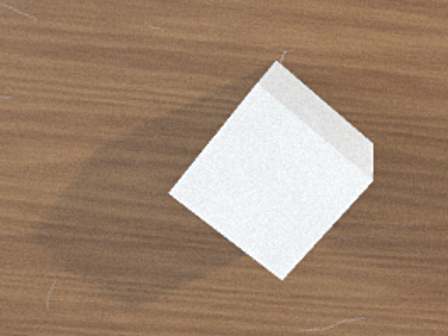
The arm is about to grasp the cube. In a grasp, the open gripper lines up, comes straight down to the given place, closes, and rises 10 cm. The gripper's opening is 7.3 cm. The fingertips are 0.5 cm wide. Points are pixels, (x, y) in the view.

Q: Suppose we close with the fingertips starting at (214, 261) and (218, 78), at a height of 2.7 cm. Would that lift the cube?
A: No.
